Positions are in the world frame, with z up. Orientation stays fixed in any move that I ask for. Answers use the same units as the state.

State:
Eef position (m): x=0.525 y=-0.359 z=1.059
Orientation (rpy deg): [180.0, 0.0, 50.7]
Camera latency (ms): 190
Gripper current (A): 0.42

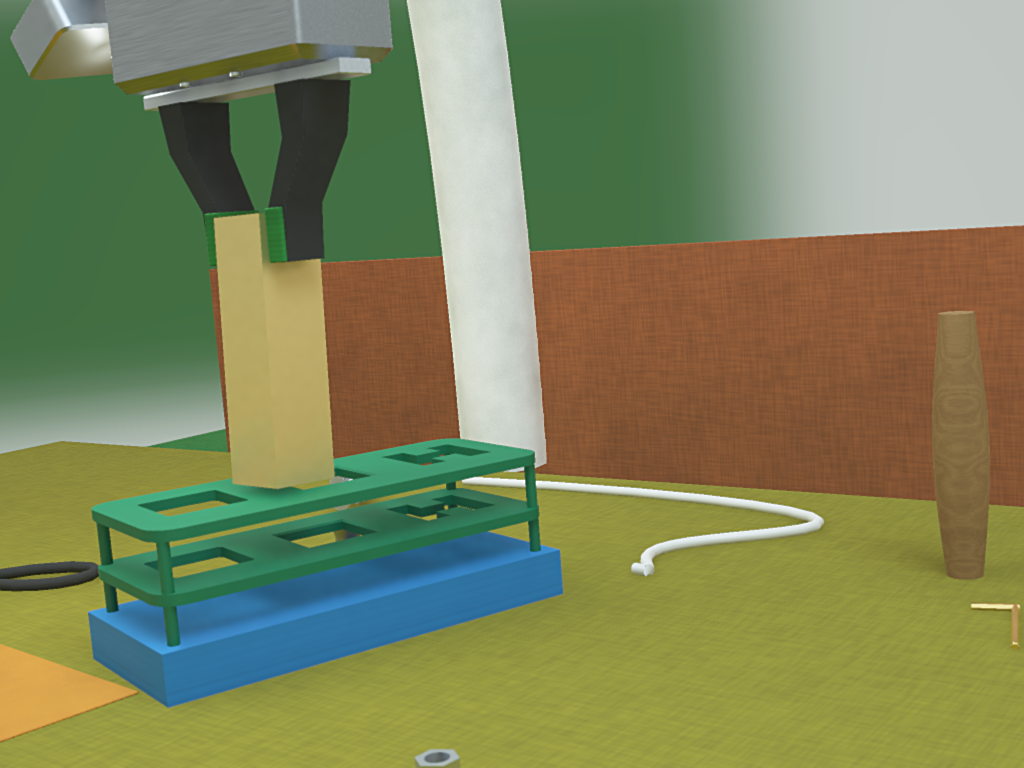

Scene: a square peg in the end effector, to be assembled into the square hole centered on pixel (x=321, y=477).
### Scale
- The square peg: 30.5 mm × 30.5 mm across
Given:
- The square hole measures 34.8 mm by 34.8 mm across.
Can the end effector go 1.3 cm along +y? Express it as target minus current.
x=0.000 y=0.013 z=0.000
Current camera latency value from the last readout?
190 ms
